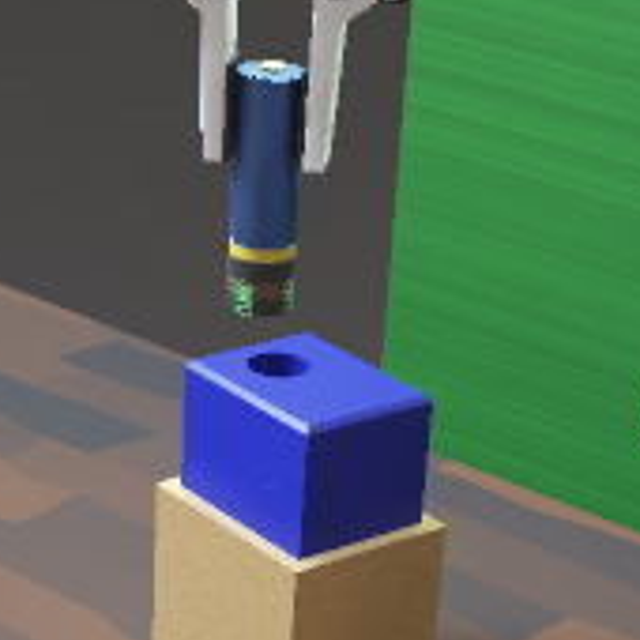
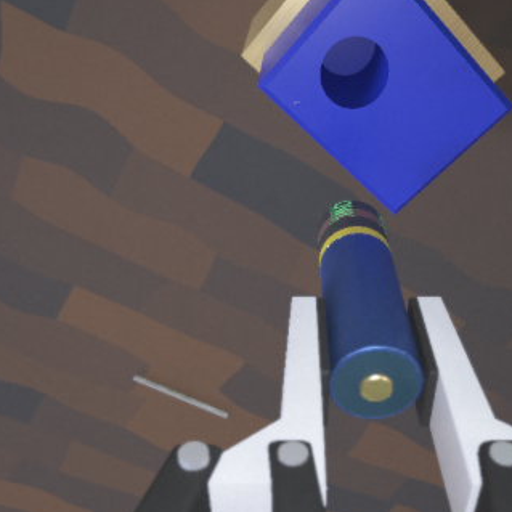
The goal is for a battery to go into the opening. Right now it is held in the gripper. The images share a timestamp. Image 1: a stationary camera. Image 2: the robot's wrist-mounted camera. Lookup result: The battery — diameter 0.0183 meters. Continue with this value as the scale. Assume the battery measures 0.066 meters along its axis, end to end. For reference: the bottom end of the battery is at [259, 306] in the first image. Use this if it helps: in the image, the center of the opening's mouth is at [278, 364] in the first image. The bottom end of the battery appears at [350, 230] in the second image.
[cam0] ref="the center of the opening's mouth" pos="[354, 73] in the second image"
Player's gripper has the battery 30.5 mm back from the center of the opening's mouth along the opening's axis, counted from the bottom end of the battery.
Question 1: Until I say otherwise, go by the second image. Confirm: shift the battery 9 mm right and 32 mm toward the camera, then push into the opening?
Yes. It's already straight, so go ahead.
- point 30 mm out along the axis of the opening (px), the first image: [283, 267]
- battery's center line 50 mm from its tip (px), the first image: [269, 126]
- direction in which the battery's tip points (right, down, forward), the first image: [-0.06, 0.84, 0.55]
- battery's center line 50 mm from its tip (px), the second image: [368, 339]
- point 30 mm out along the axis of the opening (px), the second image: [363, 104]
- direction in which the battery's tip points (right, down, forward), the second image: [0.00, -0.60, 0.80]
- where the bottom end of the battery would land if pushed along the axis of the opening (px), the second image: [344, 186]
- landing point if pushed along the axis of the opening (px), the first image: [253, 408]
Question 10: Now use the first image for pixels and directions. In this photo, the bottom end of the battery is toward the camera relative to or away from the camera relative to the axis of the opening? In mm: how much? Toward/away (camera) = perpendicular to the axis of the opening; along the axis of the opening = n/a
toward, 33 mm
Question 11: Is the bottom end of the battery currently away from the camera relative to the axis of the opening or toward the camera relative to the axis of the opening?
toward
